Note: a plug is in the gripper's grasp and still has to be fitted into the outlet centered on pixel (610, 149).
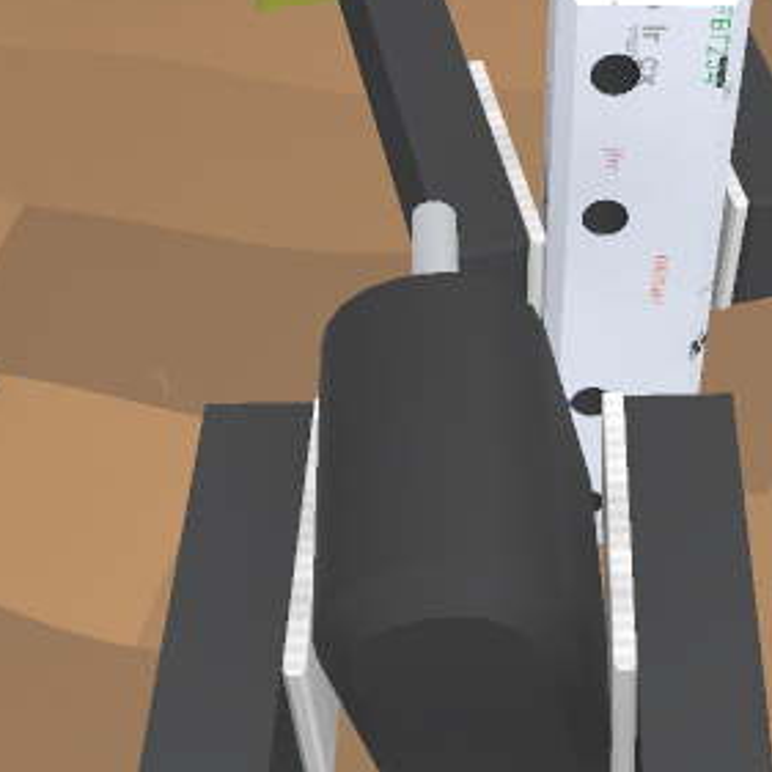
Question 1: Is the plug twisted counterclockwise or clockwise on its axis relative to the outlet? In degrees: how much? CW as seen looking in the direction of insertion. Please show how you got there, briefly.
Across its tip, its midline runs from (437, 287) to (477, 279)
Matched to the outlet, that would run from (436, 283) to (477, 283)
So it's rolled about 14° counterclockwise
Answer: counterclockwise, 14 deg

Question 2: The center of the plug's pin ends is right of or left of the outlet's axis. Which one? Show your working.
Tip at (457, 283), outlet at (610, 149)
Gap along the axis ≈ 14.6 mm
Pushed straight in, it lands at (458, 190)
Its miss has a component of 152.9 px left
Scale that way ≈ 9.39 px/mm
Offset = 152.9 / 9.39 = 16.3 mm
Answer: left

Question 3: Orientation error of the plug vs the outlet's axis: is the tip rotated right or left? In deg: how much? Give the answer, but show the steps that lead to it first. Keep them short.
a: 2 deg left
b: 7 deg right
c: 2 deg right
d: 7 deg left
Tip at (457, 283)
50 mm back along its center line: (475, 695)
If it were straight, that would be at (452, 694)
The difference has a component of 22.3 px right
At about 12.01 px/mm, that's 22.3 / 12.01 = 1.9 mm
Its rear end leans asin(1.9 / 50) = 2° that way, so its tip points left
Answer: a

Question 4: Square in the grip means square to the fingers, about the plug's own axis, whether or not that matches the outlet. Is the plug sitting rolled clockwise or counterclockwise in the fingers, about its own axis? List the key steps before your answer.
Across its tip, its midline runs from (437, 287) to (477, 279)
Square in the fingers, that would run from (436, 284) to (477, 282)
So it's rolled about 11° counterclockwise
Answer: counterclockwise

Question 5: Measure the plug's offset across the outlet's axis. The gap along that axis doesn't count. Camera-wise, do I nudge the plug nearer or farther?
nearer

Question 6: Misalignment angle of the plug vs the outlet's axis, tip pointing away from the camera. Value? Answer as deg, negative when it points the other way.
0

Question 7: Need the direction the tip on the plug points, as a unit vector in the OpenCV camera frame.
[-0.07, -0.75, 0.66]
